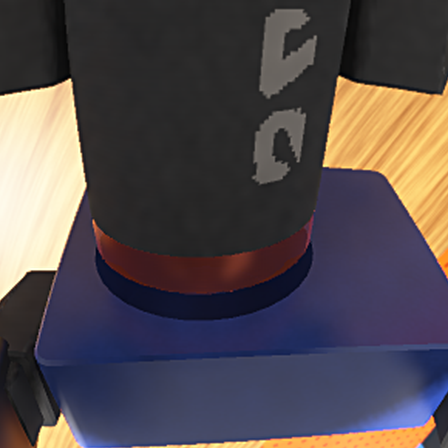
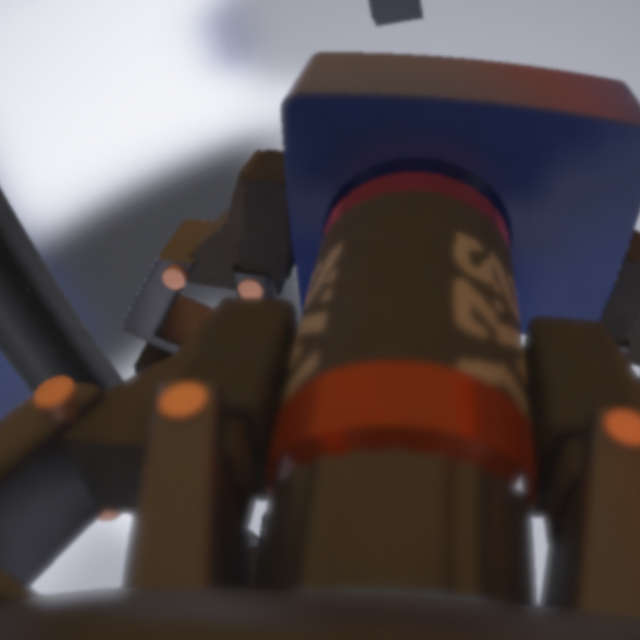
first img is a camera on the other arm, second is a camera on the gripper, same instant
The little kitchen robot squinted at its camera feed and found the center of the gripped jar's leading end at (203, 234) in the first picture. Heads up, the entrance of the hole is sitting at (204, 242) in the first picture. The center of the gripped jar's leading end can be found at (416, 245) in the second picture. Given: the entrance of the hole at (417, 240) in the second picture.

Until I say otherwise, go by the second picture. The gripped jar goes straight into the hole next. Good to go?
Yes. It's lined up and straight, so guide it straight in.
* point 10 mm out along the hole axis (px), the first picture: (204, 178)
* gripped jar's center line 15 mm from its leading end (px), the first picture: (203, 130)
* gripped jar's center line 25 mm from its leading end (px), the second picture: (408, 365)
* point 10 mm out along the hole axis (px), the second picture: (415, 281)
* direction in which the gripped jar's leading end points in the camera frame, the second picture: [0.03, -0.80, 0.60]
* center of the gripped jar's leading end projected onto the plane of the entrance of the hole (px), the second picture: (416, 239)
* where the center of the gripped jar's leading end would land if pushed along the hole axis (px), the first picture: (203, 242)
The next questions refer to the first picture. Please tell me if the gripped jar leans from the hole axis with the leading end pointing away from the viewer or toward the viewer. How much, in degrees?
toward, 0.3°
